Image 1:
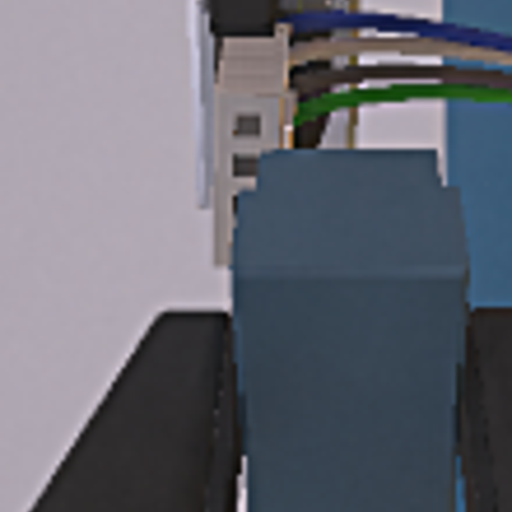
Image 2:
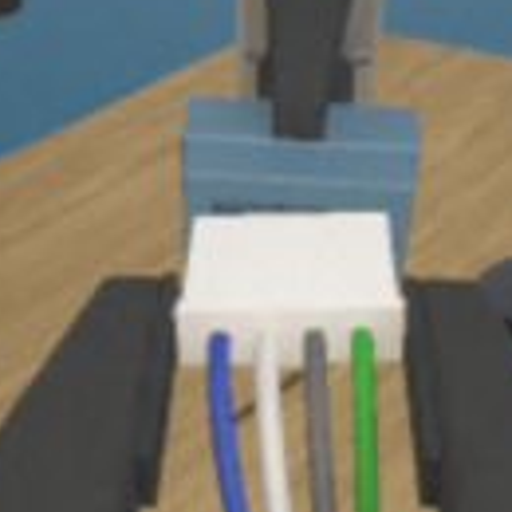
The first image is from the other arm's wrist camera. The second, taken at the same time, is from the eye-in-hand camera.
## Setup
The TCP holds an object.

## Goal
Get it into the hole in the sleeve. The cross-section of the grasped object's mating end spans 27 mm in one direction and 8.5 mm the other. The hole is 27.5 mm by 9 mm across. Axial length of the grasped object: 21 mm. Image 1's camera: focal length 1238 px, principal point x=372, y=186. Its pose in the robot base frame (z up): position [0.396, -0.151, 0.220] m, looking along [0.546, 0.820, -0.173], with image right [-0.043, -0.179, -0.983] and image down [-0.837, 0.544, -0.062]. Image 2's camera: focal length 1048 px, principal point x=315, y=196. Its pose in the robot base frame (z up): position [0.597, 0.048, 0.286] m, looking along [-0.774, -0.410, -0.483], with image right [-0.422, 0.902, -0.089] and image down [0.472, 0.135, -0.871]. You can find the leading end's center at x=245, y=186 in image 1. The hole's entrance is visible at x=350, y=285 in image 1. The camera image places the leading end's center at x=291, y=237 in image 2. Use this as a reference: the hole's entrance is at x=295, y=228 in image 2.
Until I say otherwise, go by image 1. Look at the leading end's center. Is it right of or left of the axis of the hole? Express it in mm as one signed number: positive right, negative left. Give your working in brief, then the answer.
Leading end at x=245, y=186, hole at x=350, y=285
Gap along the axis ≈ 20.9 mm
Pushed straight in, it lands at x=233, y=284
Its miss has a component of 116.4 px left
Scale that way ≈ 8.56 px/mm
Offset = 116.4 / 8.56 = 13.6 mm
So: -13.6

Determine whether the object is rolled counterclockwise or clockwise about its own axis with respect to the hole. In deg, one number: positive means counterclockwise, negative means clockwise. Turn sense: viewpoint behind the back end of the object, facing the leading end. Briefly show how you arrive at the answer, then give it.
Across its leading end, its midline runs from x=212, y=184 to x=277, y=188
Matched to the hole, that would run from x=212, y=186 to x=277, y=186
So it's rolled about 4° counterclockwise
So: 4

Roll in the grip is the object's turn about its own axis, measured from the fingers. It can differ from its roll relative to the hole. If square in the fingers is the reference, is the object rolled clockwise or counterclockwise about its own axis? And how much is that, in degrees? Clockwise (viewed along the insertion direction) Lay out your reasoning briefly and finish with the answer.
Across its leading end, its midline runs from x=212, y=184 to x=277, y=188
Square in the fingers, that would run from x=212, y=185 to x=277, y=186
So it's rolled about 2° counterclockwise
So: counterclockwise, 2°
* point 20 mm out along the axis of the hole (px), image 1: x=349, y=191
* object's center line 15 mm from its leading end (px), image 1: x=252, y=131
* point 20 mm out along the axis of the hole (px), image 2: x=290, y=305
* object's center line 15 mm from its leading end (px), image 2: x=290, y=305
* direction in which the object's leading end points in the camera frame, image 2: [-0.01, -0.57, 0.82]
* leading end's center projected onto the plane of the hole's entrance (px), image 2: x=297, y=159
